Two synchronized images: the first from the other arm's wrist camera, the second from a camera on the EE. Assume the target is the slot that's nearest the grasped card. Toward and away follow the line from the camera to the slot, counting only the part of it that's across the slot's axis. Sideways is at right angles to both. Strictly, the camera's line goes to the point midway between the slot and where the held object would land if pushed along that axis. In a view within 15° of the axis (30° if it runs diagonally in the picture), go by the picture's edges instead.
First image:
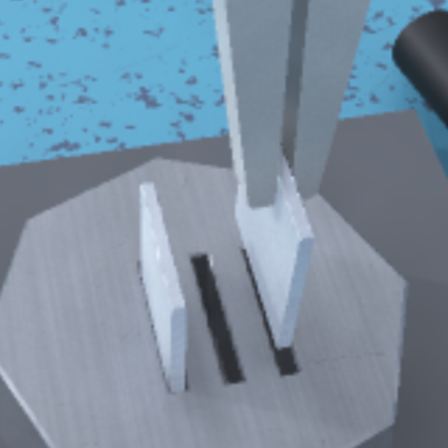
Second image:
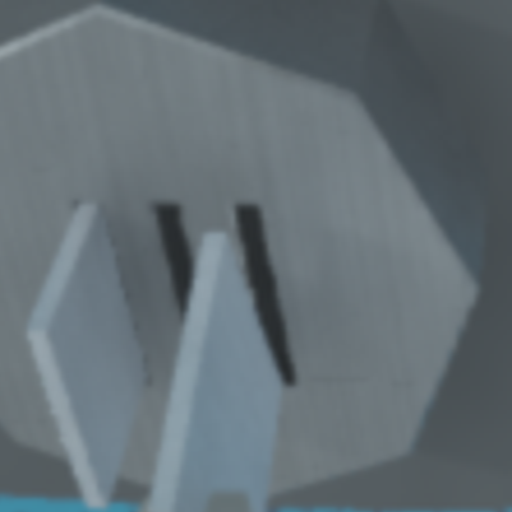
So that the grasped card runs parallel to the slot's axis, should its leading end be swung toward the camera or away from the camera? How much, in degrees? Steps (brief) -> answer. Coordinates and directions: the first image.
Leading end at (261, 278)
30 mm back along its center line: (280, 172)
If it were straight, that would be at (270, 144)
The difference has a component of 24.7 px toward the camera
At about 5.18 px/mm, that's 24.7 / 5.18 = 4.8 mm
Its rear end leans asin(4.8 / 30) = 9° that way, so its leading end points away from the camera
=> Toward, 9 degrees
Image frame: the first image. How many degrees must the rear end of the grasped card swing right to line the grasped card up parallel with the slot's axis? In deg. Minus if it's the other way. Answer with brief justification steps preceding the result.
Leading end at (261, 278)
30 mm back along its center line: (280, 172)
If it were straight, that would be at (270, 144)
The difference has a component of 11.6 px right
At about 7.16 px/mm, that's 11.6 / 7.16 = 1.6 mm
Its rear end leans asin(1.6 / 30) = 3° that way, so its leading end points left
=> -3
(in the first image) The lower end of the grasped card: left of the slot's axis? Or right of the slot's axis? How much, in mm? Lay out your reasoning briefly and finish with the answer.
Leading end at (261, 278), slot at (269, 307)
Gap along the axis ≈ 4.4 mm
Pushed straight in, it lands at (260, 296)
Its miss has a component of 9.9 px left
Scale that way ≈ 6.43 px/mm
Offset = 9.9 / 6.43 = 1.5 mm
=> Left, 1.5 mm
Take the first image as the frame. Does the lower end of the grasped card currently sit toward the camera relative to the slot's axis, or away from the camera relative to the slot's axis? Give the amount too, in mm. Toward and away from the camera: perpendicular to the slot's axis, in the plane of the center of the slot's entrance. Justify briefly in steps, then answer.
The first image: leading end at (261, 278), slot at (269, 307)
The second image: leading end at (245, 311), slot at (264, 301)
Let g be the gap along the axis, d the offset away from the first image's camera, and s the offset to the right in the first image
s ≈ -1.5 mm
In the first image it looks 4.2 mm out along the axis: 0.61 g + 0.79 d = 4.2
In the second image it looks 1.6 mm out along the axis: 0.67 g - 0.74 d - 0.04 s = 1.6
Solving: g = 4.4 mm, d = 1.9 mm
=> Away, 1.9 mm
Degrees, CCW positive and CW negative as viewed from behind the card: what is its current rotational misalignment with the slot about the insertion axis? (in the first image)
3°
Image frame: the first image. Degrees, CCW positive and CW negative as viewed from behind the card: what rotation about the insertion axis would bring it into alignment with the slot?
-3°
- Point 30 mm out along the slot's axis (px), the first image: (279, 176)
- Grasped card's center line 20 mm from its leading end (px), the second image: (217, 475)
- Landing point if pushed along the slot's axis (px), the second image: (252, 283)
